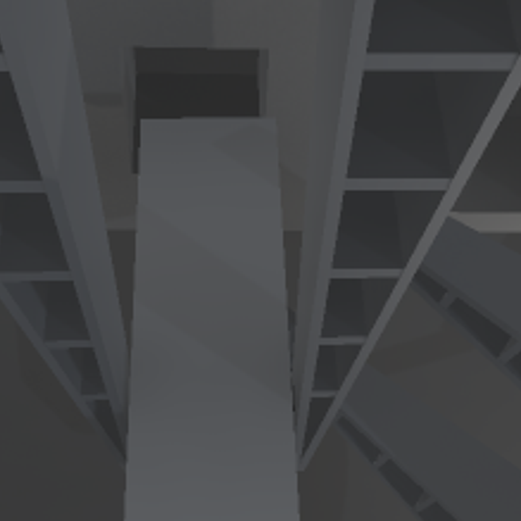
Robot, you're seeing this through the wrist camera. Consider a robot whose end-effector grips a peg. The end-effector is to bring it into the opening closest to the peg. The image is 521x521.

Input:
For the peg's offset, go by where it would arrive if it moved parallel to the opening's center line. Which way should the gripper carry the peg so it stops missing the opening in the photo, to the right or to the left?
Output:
It should carry it to the left.

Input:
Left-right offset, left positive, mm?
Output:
-3 mm

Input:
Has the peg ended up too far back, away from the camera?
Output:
Yes

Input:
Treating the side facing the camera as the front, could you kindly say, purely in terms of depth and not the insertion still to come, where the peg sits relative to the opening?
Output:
Behind it

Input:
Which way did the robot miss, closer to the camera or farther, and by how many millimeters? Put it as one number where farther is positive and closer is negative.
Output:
+5 mm
